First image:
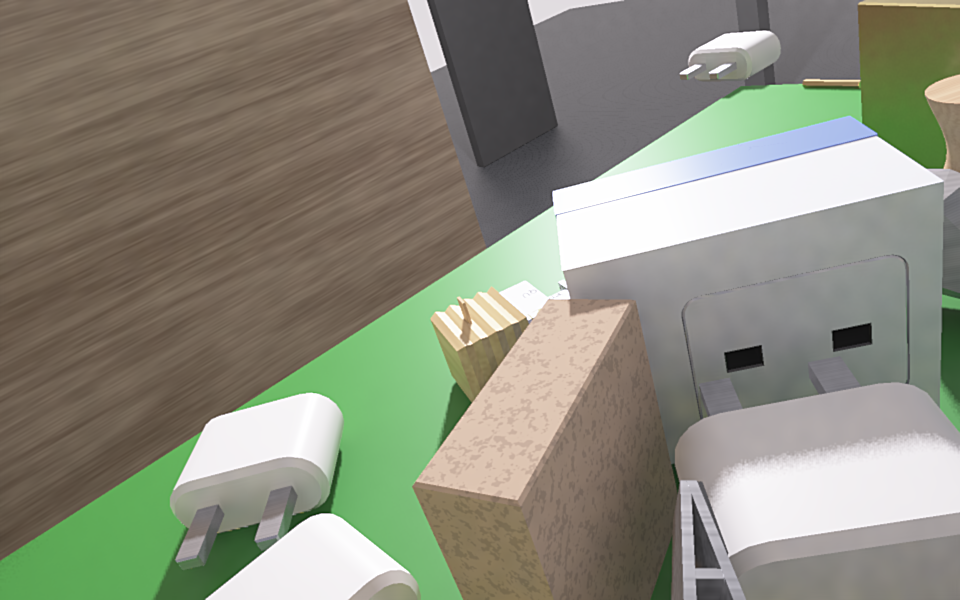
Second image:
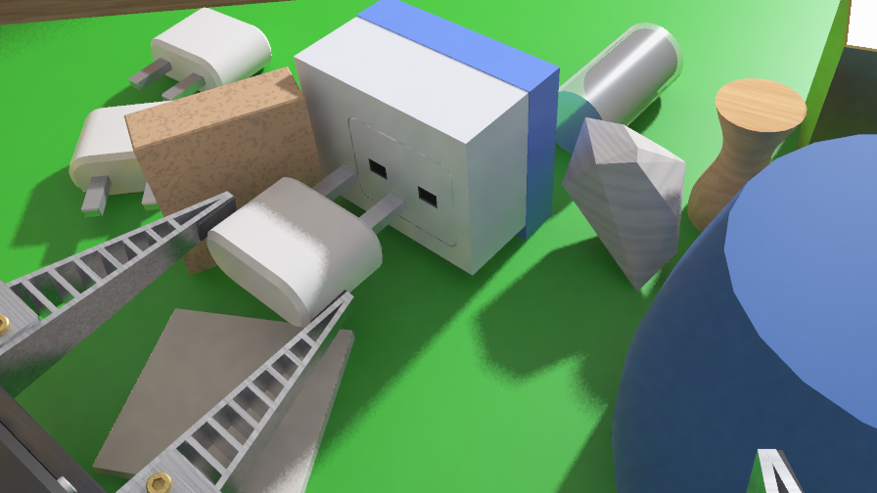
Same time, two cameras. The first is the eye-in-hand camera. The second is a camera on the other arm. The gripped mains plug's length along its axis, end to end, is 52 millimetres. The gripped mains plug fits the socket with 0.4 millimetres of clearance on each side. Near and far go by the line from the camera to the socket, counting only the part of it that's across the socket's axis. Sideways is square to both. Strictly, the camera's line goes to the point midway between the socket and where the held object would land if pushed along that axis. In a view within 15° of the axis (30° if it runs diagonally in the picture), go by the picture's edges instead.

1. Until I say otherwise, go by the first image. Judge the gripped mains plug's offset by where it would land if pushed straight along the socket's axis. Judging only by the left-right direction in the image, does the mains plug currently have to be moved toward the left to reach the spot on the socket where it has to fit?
No
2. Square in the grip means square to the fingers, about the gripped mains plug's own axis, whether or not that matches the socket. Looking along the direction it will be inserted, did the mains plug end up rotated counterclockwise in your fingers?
Yes
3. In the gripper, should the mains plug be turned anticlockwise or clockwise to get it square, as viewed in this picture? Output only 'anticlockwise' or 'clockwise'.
clockwise
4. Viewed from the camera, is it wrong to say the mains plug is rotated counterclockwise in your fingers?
No
